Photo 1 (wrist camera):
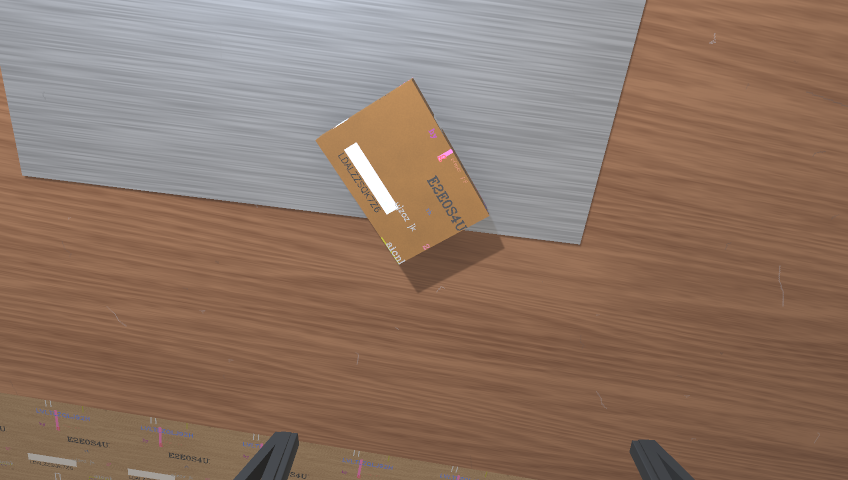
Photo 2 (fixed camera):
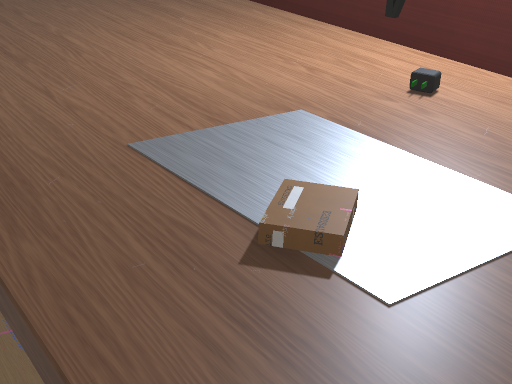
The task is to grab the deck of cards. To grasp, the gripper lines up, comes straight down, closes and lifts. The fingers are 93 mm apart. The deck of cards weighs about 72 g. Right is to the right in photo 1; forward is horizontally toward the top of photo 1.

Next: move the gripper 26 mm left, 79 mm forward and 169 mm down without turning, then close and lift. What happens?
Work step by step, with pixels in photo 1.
Open fingertips: (317, 90) and (487, 92)
Their height above the table: 4 mm
Way in: clear.
The fingers overlap it by 13 mm from their tips.
They meet a corner or a slope.
That's too steep for friction to hold.
Answer: It slips out as the fingers close.

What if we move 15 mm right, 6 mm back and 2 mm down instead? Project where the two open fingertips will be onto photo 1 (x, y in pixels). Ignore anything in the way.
(353, 451) and (675, 458)
